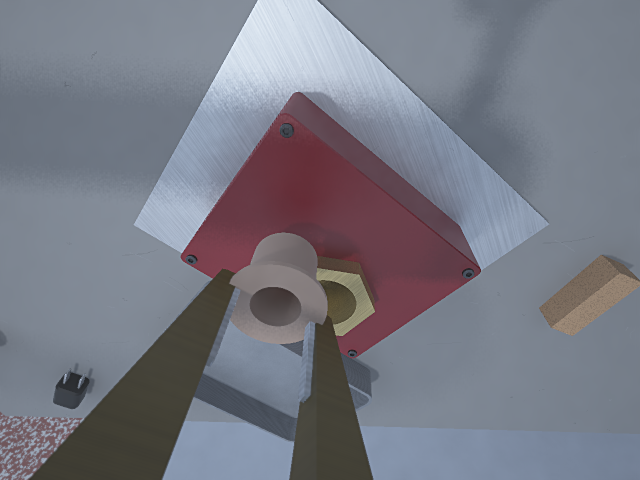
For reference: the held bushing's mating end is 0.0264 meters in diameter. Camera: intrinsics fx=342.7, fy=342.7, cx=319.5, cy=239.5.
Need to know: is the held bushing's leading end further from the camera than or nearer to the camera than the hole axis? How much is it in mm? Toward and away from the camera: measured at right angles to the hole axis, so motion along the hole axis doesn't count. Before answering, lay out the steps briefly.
Leading end at (285, 260), hole at (325, 303)
Gap along the axis ≈ 13.3 mm
Pushed straight in, it lands at (290, 241)
Its miss has a component of 55.8 px nearer to the camera
Scale that way ≈ 1.59 px/mm
Offset = 55.8 / 1.59 = 35.1 mm
Answer: nearer, 35.1 mm
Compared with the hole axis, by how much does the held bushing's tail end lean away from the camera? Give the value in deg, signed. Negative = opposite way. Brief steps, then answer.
Leading end at (285, 260)
20 mm back along its center line: (279, 291)
If it were straight, that would be at (277, 294)
The difference has a component of 3.0 px nearer to the camera
At about 1.98 px/mm, that's 3.0 / 1.98 = 1.5 mm
Its tail end leans asin(1.5 / 20) = 4° that way, so its leading end points further from the camera
Answer: -4
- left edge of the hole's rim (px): (294, 299)
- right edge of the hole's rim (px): (355, 308)
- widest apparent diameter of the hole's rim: 63 px
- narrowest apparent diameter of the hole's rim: 44 px
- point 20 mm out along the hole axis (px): (322, 335)
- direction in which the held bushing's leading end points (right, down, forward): [0.04, -0.51, 0.86]
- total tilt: 5°
